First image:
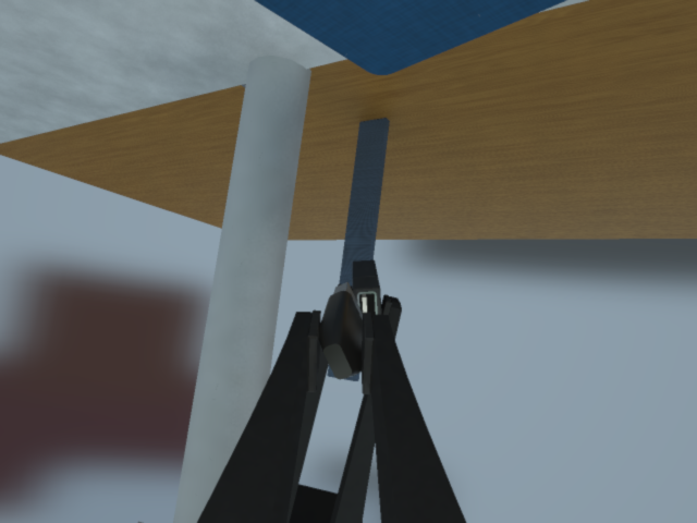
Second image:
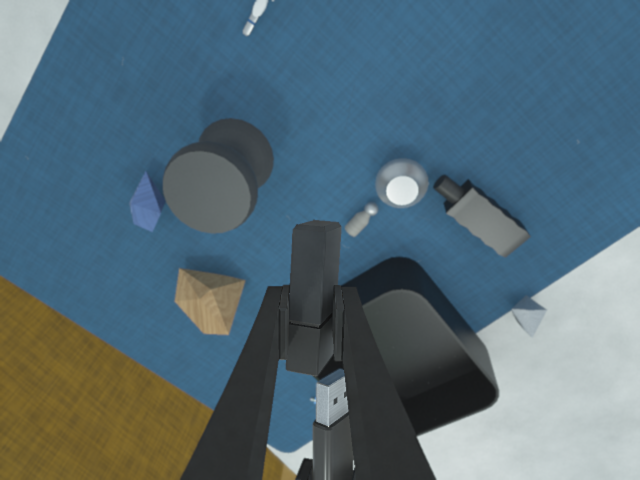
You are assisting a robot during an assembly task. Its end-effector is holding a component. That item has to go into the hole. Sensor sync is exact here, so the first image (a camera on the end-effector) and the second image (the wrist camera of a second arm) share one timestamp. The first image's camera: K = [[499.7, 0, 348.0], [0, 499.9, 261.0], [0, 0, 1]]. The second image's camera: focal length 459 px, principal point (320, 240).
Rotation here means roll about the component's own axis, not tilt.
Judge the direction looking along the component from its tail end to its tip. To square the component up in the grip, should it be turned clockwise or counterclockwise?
clockwise
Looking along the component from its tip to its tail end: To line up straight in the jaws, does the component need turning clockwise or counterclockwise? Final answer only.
counterclockwise
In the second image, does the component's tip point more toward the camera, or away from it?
toward
